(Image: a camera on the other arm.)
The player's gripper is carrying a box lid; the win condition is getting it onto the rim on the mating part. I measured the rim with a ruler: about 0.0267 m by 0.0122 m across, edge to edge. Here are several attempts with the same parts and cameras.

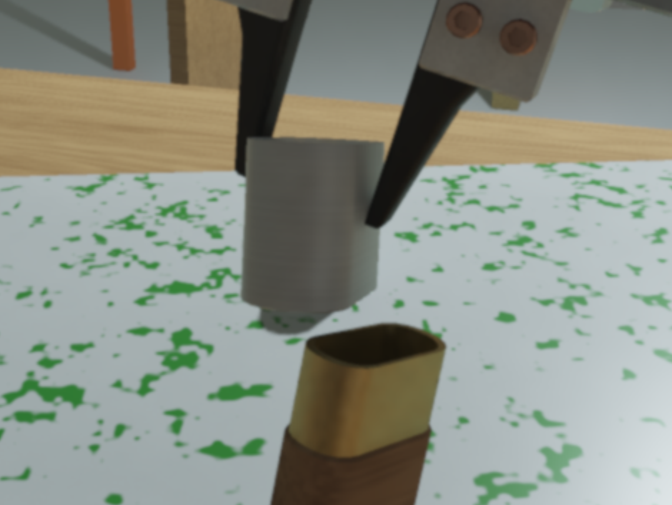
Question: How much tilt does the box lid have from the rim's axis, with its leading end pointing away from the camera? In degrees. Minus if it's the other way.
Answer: -6
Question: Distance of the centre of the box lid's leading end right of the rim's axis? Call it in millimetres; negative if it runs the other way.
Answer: -11.9
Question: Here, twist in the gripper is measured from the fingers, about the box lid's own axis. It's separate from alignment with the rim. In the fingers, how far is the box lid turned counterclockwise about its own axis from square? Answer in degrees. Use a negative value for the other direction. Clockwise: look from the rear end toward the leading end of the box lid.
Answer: -1
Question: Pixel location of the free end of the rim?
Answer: [378, 343]
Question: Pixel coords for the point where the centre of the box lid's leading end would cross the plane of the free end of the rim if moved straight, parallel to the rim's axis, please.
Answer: [309, 305]

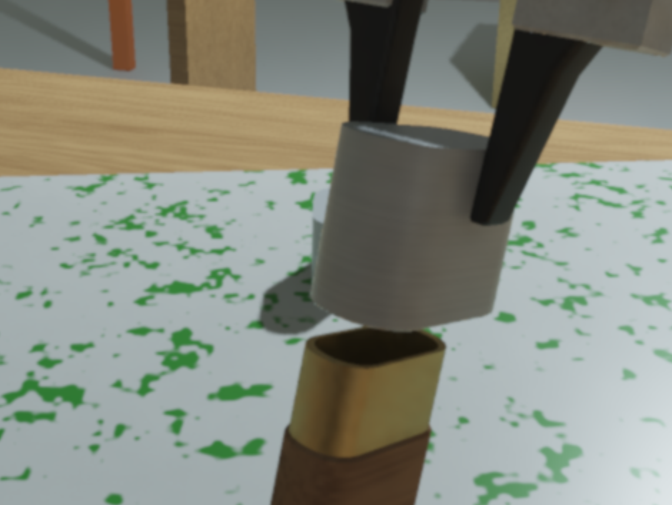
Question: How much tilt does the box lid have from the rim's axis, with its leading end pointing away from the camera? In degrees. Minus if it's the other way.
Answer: 0
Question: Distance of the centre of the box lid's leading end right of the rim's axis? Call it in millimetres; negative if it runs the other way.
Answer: 2.5
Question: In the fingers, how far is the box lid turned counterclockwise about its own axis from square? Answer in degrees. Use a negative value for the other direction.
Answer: -5
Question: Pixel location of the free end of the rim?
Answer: [378, 343]
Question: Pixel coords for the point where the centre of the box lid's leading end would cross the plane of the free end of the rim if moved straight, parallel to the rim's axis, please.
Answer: [393, 352]

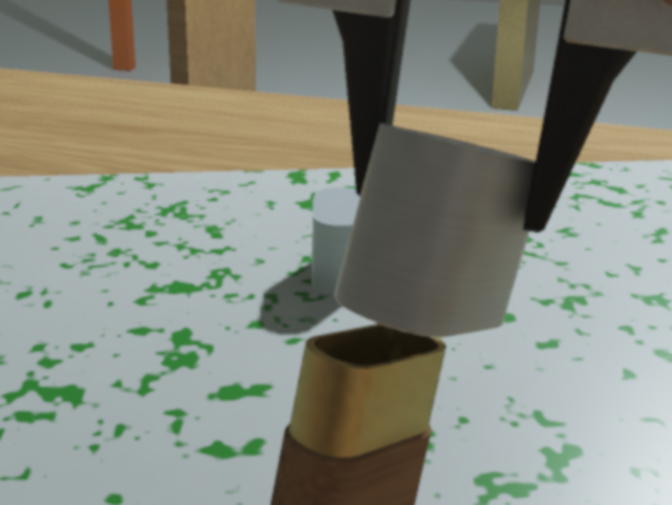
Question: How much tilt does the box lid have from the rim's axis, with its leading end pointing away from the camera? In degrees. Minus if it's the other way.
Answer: -5
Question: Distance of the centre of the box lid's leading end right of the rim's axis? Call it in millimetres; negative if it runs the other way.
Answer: 5.1
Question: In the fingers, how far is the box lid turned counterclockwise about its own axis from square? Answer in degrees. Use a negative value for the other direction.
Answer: -19
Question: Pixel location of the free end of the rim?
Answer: [378, 343]
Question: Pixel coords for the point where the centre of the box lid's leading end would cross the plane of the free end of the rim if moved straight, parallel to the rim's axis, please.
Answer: [410, 358]

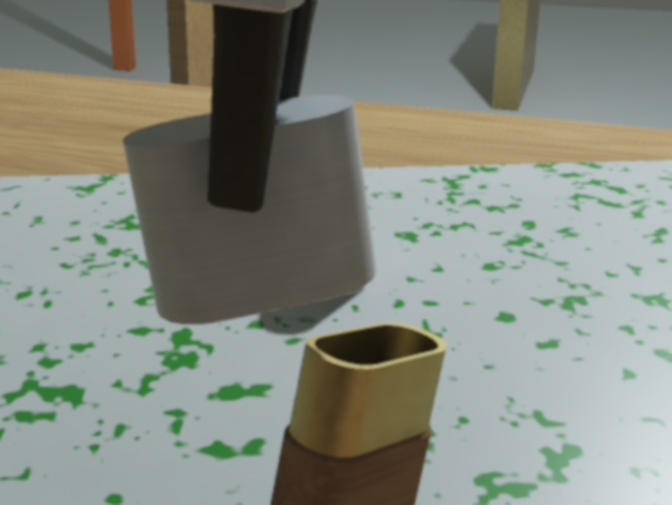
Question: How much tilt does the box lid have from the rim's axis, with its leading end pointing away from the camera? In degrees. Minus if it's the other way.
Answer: 6
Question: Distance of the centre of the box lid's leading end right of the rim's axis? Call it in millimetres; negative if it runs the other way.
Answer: -17.8
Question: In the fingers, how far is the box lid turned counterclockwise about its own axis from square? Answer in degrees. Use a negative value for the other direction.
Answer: 17
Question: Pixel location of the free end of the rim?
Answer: [378, 343]
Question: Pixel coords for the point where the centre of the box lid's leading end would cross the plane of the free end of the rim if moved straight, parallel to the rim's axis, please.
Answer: [258, 334]

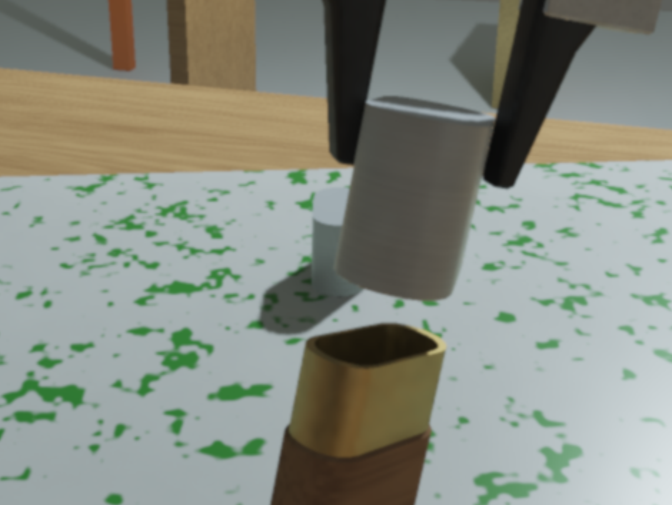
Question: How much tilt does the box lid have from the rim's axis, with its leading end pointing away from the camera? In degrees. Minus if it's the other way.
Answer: 0
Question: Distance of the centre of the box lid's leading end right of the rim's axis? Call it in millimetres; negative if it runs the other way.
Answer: 0.9
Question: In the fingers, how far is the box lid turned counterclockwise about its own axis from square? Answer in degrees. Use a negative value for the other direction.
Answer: -24
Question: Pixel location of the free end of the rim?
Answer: [378, 343]
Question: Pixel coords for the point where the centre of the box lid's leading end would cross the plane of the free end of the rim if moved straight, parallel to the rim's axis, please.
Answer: [386, 333]

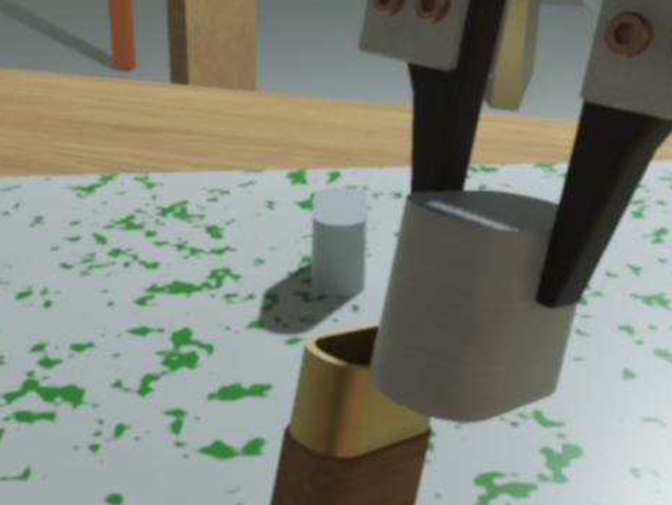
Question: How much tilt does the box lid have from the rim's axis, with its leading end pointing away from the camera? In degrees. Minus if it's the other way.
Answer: 0
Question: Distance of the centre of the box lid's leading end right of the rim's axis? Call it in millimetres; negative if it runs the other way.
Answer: 13.3
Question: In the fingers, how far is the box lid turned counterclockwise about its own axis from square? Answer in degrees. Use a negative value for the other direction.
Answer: 3
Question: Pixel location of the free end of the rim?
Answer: [378, 343]
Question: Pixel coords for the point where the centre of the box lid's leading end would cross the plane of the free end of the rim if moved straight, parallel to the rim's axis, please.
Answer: [463, 387]

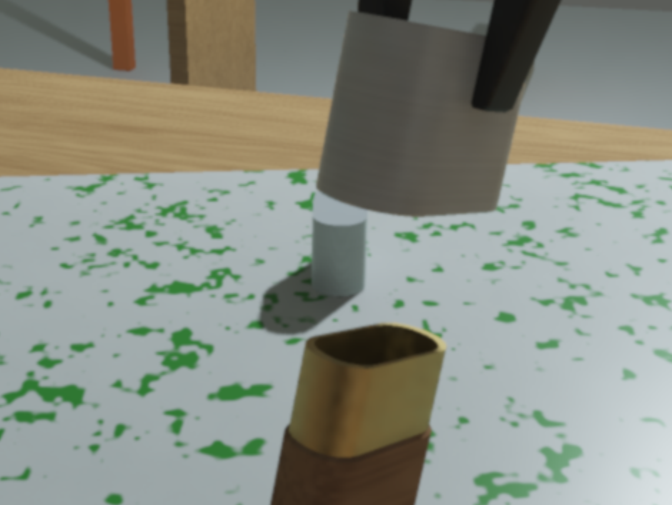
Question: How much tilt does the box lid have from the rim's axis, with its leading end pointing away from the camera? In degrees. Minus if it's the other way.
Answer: 0
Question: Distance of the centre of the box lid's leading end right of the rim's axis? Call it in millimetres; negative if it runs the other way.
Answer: 0.0
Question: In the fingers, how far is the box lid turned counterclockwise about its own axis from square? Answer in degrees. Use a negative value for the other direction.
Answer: 0
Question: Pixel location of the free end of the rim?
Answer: [378, 343]
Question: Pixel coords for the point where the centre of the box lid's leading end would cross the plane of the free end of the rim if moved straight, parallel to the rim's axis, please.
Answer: [378, 343]
